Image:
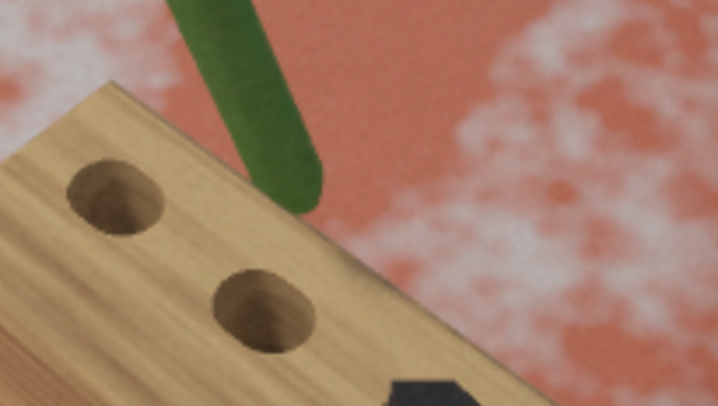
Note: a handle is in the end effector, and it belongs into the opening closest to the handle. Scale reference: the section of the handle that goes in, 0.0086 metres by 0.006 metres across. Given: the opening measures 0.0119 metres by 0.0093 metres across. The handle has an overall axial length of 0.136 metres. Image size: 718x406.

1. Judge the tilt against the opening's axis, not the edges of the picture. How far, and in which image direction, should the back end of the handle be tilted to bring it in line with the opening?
18° to the right
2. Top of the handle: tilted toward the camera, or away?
Away
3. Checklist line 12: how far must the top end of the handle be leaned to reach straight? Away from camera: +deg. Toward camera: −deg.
-3°
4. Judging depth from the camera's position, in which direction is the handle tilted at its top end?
Away from the camera's position
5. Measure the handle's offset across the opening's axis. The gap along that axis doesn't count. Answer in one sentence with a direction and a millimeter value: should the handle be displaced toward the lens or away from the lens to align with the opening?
It should be displaced 5.4 mm toward the lens.
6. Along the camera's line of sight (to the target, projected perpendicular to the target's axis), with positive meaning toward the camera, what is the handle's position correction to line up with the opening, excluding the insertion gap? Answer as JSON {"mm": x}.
{"mm": 5.4}
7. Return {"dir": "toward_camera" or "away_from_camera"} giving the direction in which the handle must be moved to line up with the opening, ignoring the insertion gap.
{"dir": "toward_camera"}
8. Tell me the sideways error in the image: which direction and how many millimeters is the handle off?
Right, 3.5 mm
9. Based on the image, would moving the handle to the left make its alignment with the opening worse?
No
